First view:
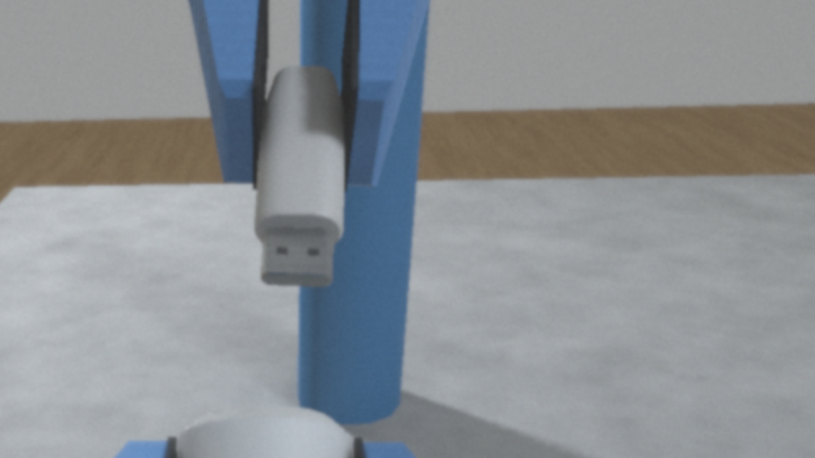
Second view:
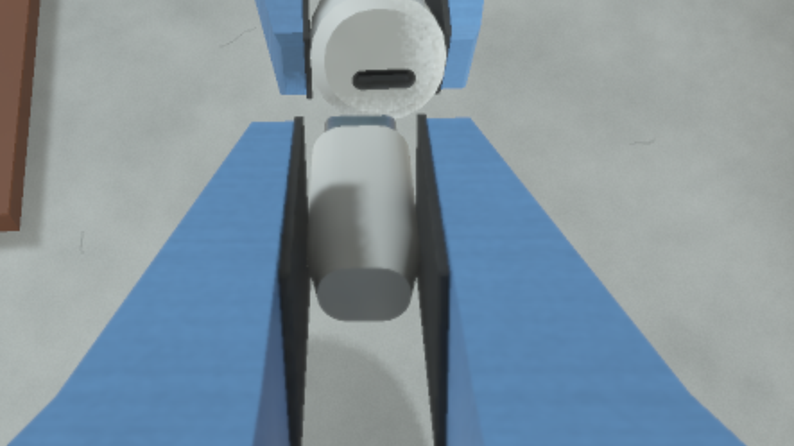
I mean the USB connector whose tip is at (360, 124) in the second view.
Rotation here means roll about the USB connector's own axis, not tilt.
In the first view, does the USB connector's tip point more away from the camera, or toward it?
Toward
